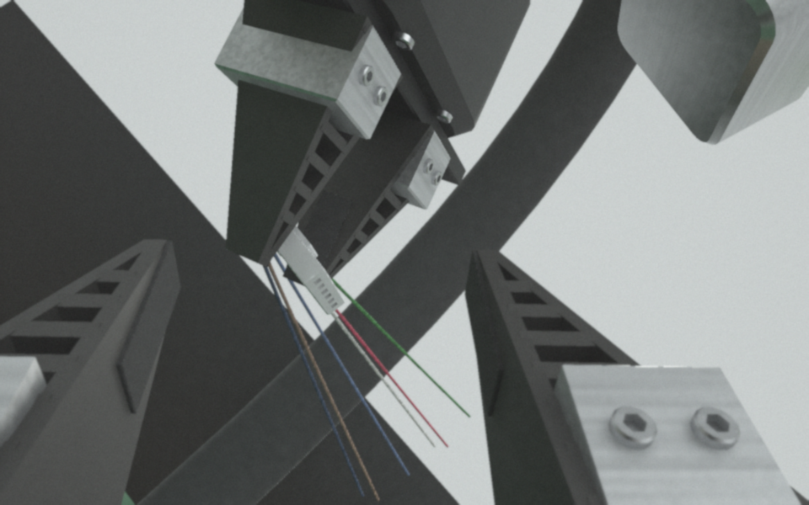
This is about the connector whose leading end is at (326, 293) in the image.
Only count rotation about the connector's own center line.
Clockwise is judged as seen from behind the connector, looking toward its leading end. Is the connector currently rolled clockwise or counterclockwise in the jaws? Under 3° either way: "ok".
counterclockwise
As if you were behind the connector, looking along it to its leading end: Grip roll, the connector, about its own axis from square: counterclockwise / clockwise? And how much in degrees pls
counterclockwise, 13°
